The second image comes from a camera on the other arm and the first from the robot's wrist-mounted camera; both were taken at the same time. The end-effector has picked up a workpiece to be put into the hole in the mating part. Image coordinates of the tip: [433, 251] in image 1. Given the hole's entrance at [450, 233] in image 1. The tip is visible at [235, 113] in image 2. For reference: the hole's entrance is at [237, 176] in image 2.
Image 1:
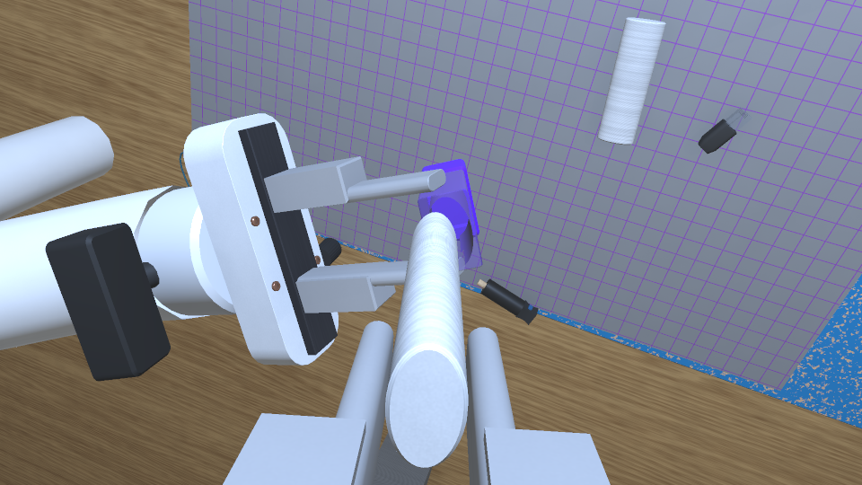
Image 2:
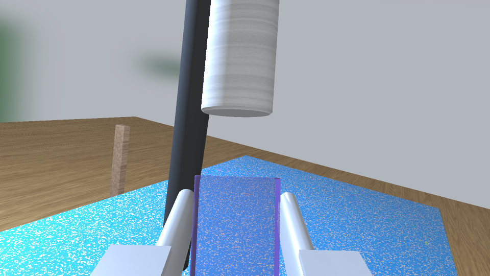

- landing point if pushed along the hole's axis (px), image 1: [435, 232]
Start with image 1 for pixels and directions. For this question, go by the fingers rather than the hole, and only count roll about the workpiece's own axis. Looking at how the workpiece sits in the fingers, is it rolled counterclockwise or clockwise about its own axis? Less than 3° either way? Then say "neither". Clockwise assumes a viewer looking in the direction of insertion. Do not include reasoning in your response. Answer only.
neither
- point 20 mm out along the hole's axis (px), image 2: [239, 130]
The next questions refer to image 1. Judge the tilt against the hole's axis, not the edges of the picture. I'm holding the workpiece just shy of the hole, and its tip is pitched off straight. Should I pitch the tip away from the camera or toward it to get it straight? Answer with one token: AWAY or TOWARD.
AWAY
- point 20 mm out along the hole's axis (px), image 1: [450, 247]
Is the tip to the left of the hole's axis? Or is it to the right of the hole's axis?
left
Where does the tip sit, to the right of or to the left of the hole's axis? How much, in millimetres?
left, 6.5 mm
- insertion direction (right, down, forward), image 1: [0.03, -0.28, 0.96]
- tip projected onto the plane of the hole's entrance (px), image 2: [233, 176]
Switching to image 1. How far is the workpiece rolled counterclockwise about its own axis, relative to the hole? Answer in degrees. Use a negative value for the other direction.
-16
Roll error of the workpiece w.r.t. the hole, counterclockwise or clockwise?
clockwise
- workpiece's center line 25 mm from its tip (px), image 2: [240, 56]
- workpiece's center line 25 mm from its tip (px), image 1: [432, 276]
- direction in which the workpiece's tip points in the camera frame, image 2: [-0.07, 0.99, -0.13]
